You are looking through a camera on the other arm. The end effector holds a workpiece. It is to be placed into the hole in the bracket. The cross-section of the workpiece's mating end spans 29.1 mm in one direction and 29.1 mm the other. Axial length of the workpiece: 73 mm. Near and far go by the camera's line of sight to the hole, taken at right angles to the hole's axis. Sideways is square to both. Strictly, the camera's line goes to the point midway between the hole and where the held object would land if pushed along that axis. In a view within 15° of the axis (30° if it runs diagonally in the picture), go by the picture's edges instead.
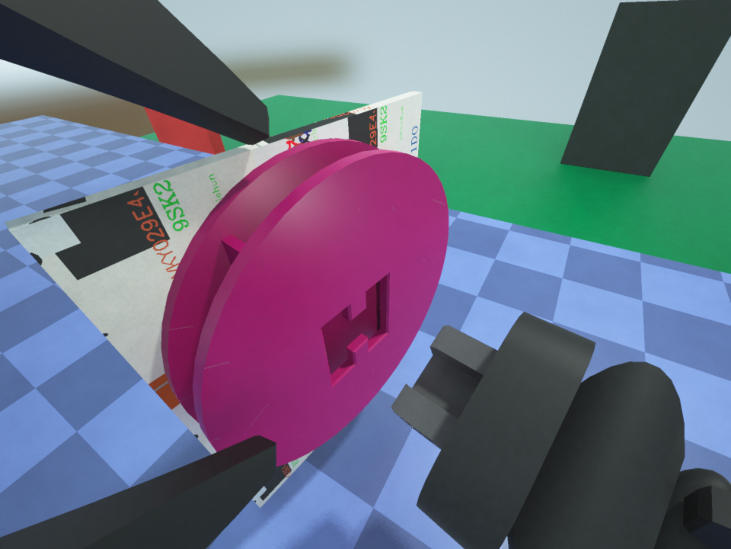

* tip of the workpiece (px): (424, 377)
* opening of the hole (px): (360, 331)
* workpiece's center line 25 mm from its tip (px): (501, 426)
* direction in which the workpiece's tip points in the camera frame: [-0.76, -0.40, 0.52]
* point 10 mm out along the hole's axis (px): (381, 344)
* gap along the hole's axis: 30 mm
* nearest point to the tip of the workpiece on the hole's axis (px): (428, 375)
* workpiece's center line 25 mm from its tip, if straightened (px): (500, 428)
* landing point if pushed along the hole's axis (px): (356, 332)
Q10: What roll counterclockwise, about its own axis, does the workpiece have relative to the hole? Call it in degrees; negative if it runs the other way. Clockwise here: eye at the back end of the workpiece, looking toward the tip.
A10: +22
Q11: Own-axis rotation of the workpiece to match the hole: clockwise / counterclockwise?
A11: clockwise
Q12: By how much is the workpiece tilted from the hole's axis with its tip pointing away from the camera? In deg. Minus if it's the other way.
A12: +1
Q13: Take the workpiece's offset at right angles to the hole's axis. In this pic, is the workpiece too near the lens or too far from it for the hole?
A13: Too near
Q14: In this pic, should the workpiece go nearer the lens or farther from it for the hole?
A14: Farther
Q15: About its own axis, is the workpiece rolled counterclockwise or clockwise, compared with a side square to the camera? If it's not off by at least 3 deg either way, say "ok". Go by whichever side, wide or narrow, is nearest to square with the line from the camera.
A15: clockwise
